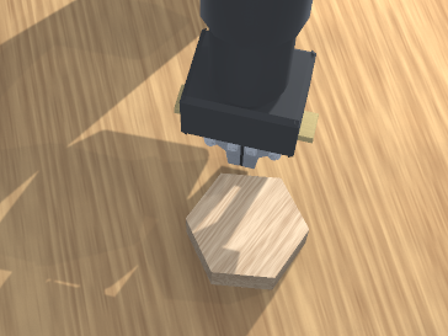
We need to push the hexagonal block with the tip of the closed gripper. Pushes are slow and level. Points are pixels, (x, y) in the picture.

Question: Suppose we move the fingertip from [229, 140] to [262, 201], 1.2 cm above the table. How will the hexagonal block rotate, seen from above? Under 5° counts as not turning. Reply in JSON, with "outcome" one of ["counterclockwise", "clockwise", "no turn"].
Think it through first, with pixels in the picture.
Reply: In the picture, it goes mostly down.
The center of mass is at [246, 230].
The push's line passes right of the center of mass.
Pushing down, right of the center of mass, turns it clockwise.
Answer: {"outcome": "clockwise"}
